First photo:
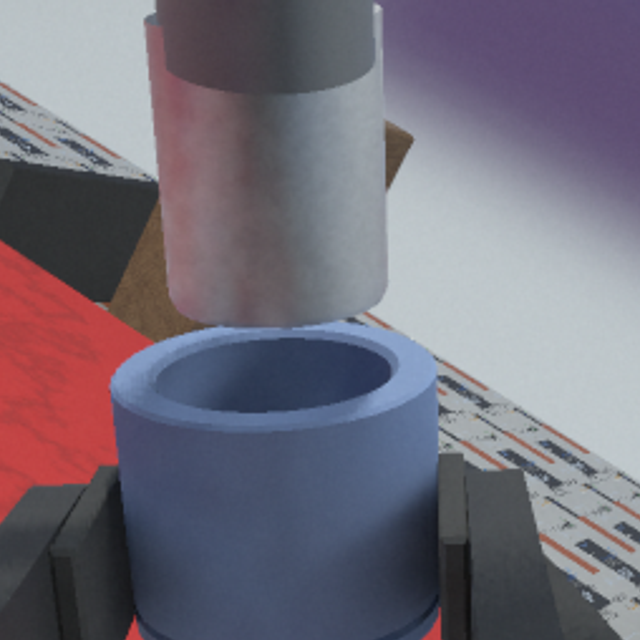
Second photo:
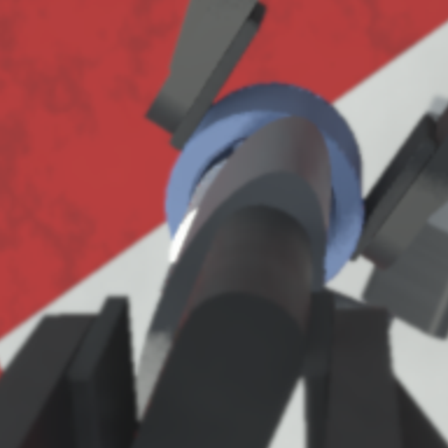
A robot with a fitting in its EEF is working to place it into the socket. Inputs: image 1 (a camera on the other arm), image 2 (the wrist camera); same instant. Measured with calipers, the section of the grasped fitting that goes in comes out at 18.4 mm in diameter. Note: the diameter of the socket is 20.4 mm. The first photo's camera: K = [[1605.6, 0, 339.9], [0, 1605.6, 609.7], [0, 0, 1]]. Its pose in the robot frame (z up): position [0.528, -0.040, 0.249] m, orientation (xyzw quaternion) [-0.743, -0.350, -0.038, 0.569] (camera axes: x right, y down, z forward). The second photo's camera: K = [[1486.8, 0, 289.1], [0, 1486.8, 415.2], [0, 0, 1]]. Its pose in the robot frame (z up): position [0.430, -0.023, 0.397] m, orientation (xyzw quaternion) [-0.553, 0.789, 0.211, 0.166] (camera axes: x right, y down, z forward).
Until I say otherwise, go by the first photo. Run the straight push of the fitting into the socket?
No. Move the fitting 0.9 mm left. Then push it straight in.
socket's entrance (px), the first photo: [273, 368]
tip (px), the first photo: [279, 297]
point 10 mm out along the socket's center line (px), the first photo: [265, 252]
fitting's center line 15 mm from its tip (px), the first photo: [268, 113]
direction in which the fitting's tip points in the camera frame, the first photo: [0.04, 0.89, 0.46]
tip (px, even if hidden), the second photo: [256, 217]
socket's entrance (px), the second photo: [264, 210]
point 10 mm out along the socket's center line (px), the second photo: [259, 229]
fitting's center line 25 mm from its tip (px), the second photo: [243, 271]
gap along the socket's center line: 6.2 mm
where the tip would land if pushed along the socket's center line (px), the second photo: [259, 206]
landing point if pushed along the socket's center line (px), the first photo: [283, 368]

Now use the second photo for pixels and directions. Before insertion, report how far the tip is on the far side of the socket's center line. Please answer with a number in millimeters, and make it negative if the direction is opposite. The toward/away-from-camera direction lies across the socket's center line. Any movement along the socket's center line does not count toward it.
-0.5

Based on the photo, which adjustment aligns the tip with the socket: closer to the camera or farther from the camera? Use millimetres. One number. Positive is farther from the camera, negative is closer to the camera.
0.5

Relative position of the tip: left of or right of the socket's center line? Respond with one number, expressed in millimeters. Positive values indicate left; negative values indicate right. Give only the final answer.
0.8

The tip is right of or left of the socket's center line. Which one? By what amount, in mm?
0.8 mm left
